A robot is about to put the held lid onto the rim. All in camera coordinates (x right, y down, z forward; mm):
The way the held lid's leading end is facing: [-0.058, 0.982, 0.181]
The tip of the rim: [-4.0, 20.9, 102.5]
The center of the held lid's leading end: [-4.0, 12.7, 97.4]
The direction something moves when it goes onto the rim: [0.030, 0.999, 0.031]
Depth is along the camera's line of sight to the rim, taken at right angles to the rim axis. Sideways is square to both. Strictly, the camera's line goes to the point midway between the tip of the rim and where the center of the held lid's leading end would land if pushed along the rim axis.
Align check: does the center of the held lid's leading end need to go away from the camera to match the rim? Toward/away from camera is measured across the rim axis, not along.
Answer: Yes
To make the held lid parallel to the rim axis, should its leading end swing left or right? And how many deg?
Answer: 5° right
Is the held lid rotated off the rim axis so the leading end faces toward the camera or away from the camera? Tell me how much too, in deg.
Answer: 9° away
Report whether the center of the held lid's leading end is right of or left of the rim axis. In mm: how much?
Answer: 0 mm
